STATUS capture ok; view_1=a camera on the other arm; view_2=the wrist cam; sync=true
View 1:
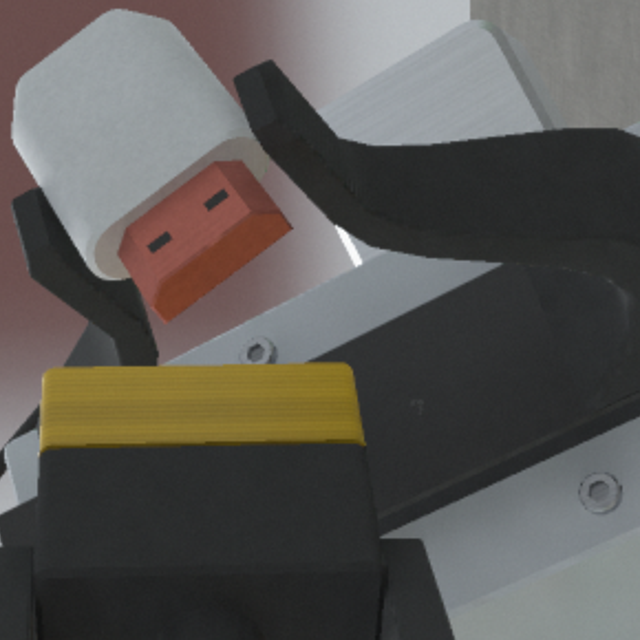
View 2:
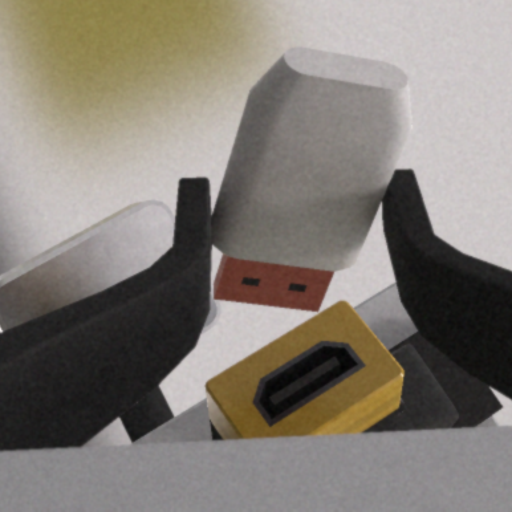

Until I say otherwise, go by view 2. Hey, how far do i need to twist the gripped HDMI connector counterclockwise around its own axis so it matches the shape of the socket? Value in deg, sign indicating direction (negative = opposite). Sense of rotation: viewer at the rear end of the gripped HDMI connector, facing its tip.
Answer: 31

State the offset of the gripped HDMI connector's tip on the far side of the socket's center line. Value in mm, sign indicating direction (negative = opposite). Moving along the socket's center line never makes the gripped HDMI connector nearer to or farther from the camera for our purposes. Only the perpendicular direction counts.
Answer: 3.6

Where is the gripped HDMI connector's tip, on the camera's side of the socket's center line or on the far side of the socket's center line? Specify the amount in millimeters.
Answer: 3.6 mm to the far side

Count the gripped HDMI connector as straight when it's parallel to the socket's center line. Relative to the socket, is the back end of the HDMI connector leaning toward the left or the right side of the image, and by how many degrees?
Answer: Toward the right side, 16 degrees

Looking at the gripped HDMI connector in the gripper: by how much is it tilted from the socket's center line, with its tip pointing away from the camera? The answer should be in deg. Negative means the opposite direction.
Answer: -12

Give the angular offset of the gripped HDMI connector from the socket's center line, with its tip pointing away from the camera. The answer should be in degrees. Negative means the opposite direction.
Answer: -12
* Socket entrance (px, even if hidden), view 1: (197, 436)
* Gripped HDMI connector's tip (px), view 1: (218, 262)
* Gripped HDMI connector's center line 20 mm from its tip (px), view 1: (138, 148)
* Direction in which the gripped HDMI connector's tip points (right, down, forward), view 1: [0.37, 0.59, -0.72]
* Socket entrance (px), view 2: (305, 377)
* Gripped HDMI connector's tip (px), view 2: (265, 294)
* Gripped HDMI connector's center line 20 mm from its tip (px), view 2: (305, 182)
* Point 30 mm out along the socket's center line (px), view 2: (305, 260)
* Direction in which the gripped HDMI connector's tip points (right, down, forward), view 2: [-0.26, 0.77, 0.58]
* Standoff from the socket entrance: 16.6 mm
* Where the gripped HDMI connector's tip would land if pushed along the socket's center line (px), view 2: (267, 355)
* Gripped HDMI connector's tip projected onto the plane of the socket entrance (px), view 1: (228, 378)

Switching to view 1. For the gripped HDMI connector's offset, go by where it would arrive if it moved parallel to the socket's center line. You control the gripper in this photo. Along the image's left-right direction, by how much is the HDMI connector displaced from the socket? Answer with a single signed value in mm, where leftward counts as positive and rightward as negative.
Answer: -2.8 mm

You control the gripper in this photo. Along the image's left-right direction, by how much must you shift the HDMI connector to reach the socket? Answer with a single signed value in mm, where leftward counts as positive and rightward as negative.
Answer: +2.8 mm
